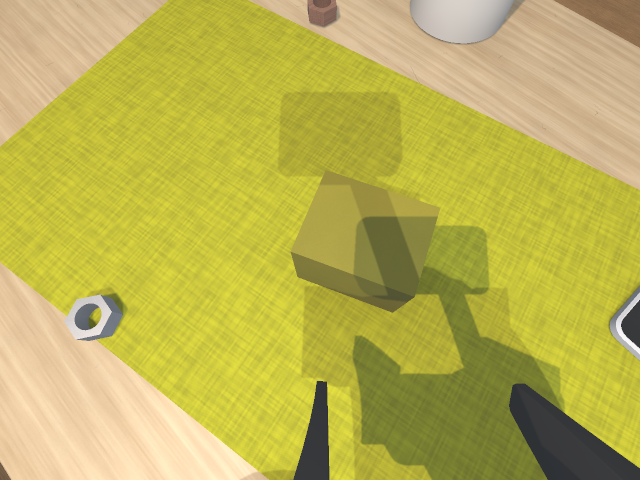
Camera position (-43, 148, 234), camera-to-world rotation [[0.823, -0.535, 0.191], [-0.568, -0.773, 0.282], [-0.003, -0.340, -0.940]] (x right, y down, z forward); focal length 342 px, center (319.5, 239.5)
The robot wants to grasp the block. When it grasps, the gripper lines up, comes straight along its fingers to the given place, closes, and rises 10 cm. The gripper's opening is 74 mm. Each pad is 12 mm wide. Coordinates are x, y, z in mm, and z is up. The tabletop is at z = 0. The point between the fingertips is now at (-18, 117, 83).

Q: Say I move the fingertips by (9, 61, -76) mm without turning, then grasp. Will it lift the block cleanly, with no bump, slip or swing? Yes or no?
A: No
